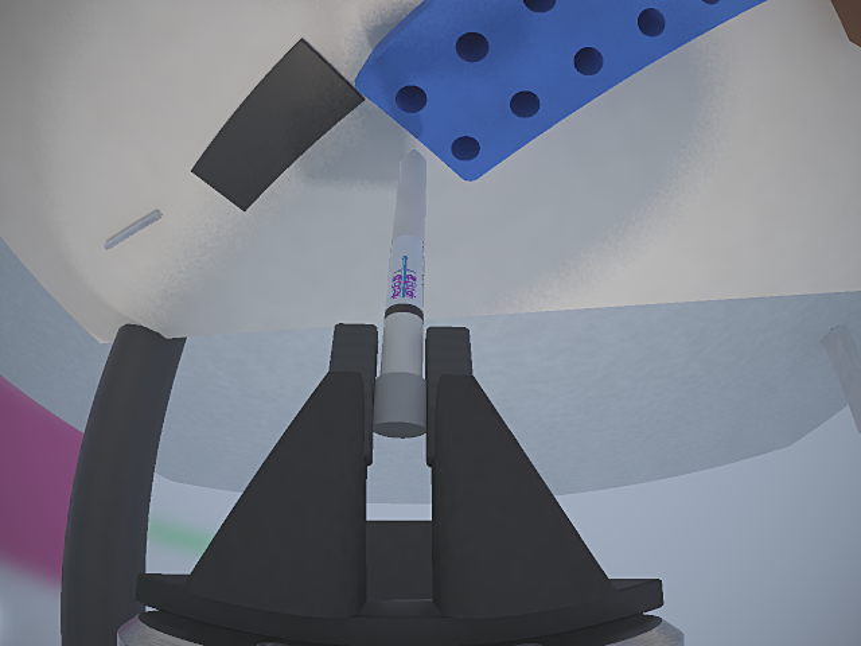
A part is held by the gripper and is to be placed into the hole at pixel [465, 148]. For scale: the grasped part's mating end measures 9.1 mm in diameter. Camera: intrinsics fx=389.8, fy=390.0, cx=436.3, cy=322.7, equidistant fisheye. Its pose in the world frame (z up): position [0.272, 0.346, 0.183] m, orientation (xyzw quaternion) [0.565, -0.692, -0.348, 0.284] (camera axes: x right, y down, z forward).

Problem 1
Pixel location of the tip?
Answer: (414, 152)
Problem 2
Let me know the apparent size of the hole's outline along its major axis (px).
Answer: 29 px
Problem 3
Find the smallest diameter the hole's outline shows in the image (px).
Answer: 25 px
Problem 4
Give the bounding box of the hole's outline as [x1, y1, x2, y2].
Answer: [451, 136, 480, 161]
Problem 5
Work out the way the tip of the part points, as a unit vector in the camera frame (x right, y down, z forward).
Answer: [-0.01, -0.83, 0.55]
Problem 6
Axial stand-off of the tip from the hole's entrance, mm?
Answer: 7.4 mm
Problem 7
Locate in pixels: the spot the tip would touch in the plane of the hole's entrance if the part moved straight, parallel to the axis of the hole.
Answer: (415, 143)
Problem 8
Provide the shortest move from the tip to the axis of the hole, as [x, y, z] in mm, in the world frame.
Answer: [-6.2, -18.1, 0.0]
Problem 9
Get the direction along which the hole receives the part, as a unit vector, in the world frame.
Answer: [0.00, 0.00, -1.00]
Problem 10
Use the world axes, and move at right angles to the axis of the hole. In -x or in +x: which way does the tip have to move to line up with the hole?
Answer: -x
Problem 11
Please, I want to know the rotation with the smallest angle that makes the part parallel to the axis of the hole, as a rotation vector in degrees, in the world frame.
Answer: [0, 3, 0]
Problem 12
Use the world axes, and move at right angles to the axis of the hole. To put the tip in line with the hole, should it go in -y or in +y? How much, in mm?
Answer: -y, 18.1 mm
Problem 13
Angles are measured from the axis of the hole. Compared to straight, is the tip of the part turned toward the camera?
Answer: Yes
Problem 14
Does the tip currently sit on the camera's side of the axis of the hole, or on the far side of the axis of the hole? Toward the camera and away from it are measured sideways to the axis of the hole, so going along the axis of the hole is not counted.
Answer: Camera's side
